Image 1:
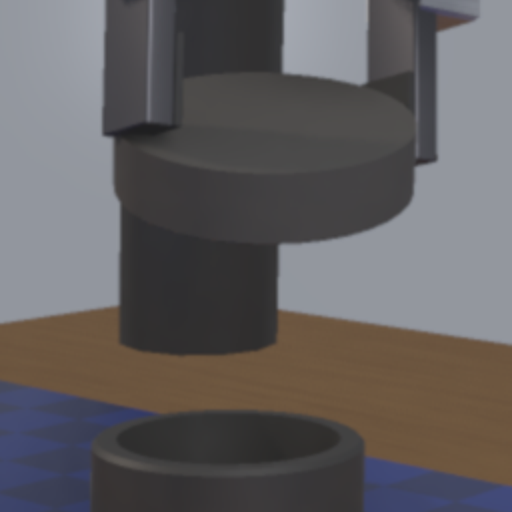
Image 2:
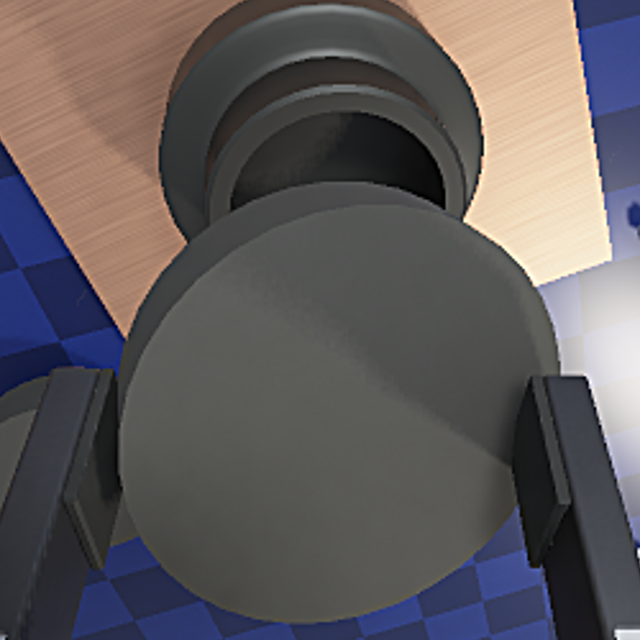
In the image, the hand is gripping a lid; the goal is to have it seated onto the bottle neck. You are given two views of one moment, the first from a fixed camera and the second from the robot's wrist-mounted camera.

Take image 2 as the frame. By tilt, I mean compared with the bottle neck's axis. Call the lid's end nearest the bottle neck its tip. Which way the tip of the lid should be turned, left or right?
It should be turned to the right.
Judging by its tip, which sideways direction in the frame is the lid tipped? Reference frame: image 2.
Left
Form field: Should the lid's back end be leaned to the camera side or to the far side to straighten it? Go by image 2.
The back end should be leaned 11.6° to the far side.
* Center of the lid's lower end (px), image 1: [265, 186]
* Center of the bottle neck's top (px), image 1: [229, 437]
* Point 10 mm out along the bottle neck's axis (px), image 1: [230, 388]
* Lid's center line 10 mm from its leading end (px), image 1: [265, 139]
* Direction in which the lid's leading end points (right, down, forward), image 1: [-0.05, 0.94, 0.34]
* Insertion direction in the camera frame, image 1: [-0.02, 1.00, 0.07]
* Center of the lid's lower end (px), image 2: [331, 379]
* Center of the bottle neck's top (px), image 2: [340, 213]
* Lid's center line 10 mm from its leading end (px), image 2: [351, 411]
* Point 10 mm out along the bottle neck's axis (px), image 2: [347, 238]
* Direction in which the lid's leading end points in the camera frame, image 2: [-0.33, -0.26, 0.91]
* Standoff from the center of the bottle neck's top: 0.0503 m
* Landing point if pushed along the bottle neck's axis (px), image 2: [301, 218]
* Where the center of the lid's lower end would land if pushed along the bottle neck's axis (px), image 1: [261, 431]
